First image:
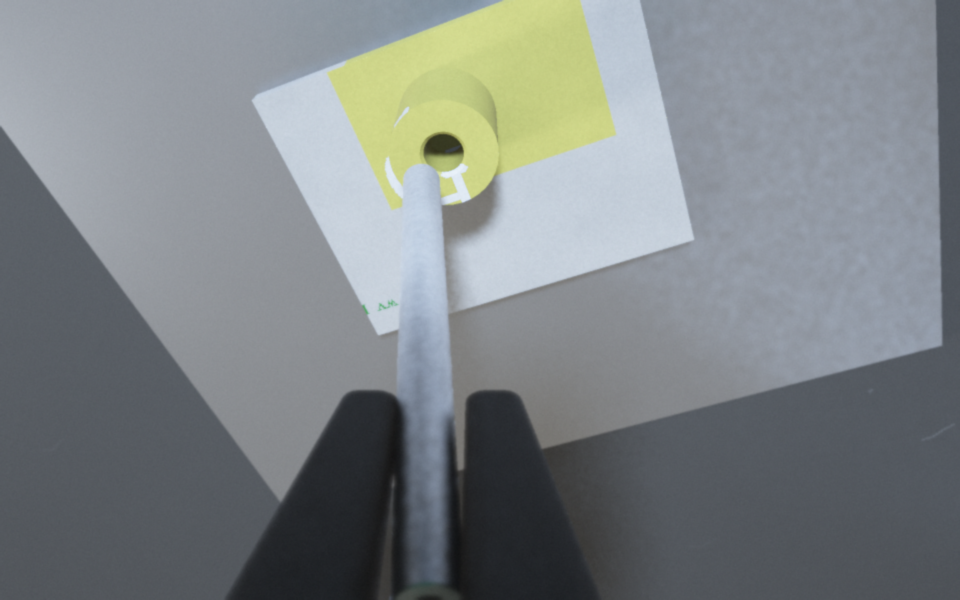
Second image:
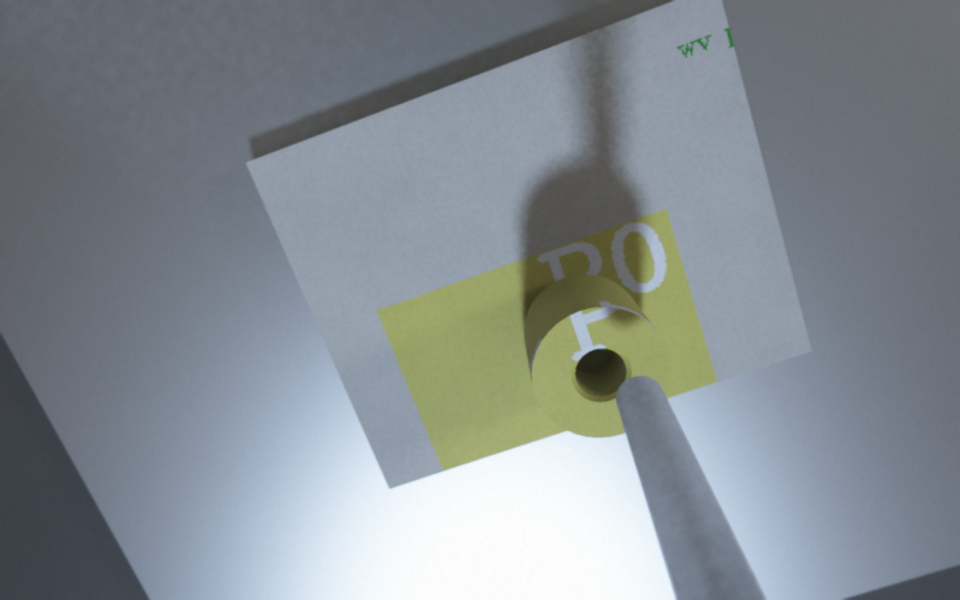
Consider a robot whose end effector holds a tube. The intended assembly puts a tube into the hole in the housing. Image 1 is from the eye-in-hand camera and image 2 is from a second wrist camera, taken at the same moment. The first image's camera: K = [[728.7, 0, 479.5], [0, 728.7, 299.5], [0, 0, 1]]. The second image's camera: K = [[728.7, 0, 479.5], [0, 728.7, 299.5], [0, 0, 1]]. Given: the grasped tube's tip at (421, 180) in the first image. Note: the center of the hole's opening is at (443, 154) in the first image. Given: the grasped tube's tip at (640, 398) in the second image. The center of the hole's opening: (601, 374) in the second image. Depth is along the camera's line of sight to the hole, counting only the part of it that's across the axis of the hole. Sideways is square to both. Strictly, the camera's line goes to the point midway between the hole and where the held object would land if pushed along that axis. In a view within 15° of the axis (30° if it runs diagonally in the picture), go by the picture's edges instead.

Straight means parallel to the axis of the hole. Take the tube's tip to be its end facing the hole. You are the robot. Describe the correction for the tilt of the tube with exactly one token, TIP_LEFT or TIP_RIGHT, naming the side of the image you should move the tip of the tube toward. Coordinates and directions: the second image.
TIP_LEFT
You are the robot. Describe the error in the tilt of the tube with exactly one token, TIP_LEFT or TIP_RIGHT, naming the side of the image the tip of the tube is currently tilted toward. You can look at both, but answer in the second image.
TIP_RIGHT
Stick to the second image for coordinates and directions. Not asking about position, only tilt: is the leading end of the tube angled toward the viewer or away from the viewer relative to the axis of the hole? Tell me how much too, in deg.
4 degrees away
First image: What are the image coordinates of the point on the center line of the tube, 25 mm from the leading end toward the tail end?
(422, 250)
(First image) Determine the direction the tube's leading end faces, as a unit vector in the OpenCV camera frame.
[-0.07, -0.57, 0.82]
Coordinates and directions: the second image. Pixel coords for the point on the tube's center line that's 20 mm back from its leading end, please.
(664, 460)
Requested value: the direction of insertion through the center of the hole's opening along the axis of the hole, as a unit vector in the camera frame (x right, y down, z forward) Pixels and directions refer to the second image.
[0.00, -0.26, 0.97]
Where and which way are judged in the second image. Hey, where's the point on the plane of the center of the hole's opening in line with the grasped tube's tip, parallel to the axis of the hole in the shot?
(624, 370)
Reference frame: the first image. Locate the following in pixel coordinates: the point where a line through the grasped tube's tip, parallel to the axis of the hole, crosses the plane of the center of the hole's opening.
(425, 157)
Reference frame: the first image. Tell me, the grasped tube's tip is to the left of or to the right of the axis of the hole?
Left
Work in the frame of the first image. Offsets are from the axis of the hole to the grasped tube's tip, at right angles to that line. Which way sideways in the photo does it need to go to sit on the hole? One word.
right
